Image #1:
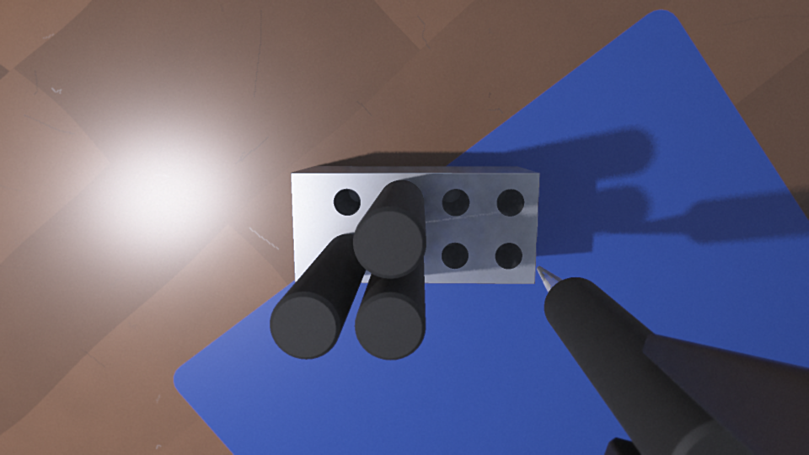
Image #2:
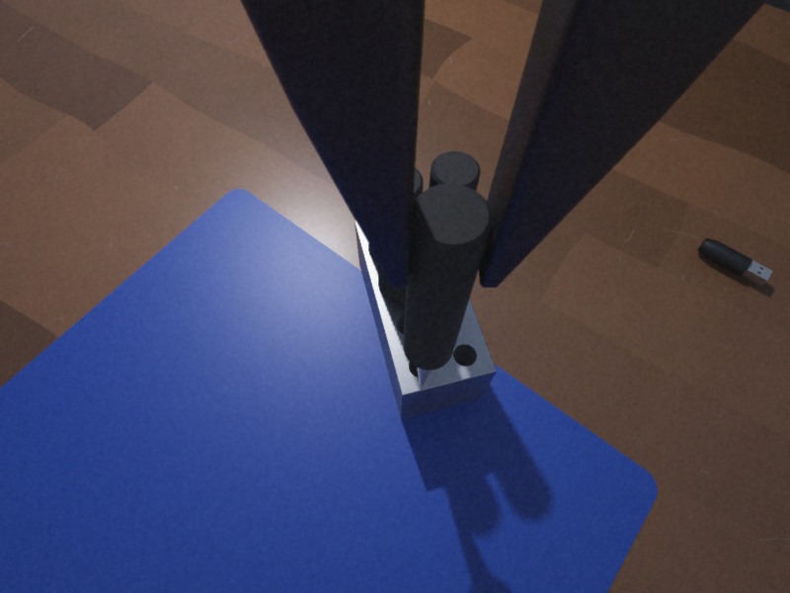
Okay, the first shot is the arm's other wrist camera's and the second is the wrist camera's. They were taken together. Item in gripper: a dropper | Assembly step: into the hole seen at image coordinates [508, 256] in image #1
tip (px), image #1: (539, 268)
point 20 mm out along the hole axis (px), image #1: (518, 269)
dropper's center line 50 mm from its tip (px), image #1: (580, 313)
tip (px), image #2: (421, 383)
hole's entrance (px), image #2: (420, 366)
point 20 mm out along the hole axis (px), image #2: (422, 350)
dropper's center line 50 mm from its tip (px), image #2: (429, 339)
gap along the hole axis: 0.80 cm
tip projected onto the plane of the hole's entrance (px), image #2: (420, 389)
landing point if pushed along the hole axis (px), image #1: (534, 263)

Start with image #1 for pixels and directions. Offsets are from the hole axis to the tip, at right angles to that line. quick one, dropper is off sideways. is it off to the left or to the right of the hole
to the right

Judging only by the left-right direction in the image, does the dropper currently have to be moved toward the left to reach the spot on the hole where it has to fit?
Yes

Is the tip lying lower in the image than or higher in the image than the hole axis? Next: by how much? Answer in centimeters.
lower, 0.28 cm

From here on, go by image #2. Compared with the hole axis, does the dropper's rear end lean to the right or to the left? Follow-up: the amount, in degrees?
0°

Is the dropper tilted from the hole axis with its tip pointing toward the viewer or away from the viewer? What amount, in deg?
0°

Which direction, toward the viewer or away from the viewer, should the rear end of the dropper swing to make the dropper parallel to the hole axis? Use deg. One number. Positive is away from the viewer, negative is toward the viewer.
0
